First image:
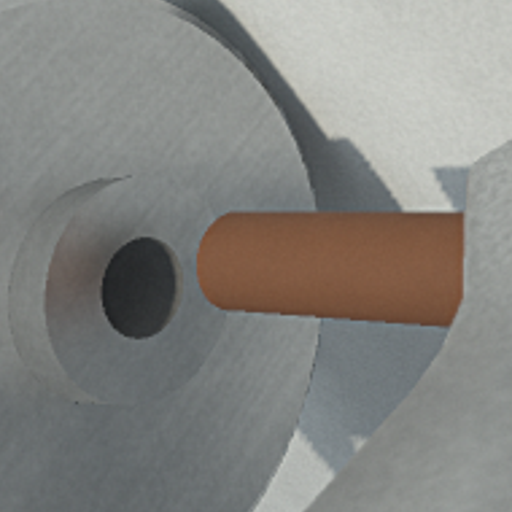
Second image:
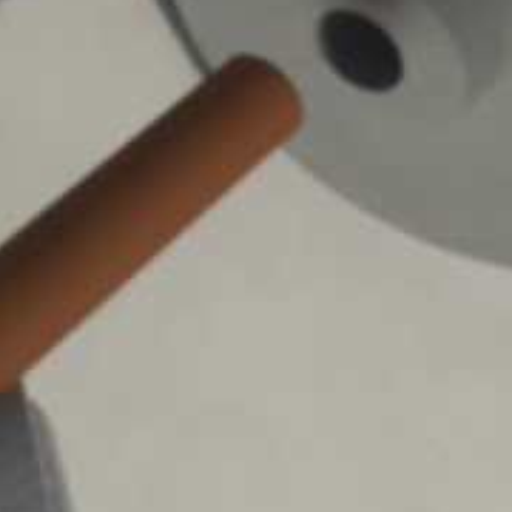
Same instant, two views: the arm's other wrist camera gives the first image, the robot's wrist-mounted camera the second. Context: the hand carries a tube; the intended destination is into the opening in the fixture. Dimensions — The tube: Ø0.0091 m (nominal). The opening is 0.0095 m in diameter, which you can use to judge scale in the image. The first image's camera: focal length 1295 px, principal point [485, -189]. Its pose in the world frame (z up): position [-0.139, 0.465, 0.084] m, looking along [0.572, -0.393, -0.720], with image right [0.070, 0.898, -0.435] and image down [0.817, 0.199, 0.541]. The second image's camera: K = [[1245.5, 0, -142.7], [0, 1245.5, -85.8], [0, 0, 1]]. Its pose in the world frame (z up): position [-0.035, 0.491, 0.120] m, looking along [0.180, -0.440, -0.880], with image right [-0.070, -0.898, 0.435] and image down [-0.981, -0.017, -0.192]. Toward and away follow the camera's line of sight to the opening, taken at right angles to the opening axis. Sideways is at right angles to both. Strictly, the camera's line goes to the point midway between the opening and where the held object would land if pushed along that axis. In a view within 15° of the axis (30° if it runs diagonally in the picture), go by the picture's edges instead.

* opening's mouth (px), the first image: [143, 287]
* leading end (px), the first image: [234, 260]
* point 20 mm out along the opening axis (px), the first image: [272, 285]
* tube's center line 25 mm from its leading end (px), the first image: [421, 267]
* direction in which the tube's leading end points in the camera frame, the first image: [-0.75, 0.19, 0.63]
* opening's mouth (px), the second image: [357, 51]
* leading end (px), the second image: [262, 94]
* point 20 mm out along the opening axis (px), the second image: [234, 170]
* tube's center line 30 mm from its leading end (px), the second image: [50, 275]
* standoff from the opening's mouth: 9.3 mm
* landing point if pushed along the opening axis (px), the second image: [316, 43]
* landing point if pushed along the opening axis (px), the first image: [178, 262]
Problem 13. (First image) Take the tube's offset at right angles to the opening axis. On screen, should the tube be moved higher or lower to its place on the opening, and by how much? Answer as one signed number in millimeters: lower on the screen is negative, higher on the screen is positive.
-2.3 mm
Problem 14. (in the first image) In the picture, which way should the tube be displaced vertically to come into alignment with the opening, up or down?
Down
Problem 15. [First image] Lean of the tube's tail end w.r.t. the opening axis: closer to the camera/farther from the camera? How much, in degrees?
farther, 1 degree
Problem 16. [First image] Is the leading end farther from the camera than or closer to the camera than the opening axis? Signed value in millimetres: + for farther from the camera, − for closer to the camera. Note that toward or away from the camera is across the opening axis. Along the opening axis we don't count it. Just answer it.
+3.9
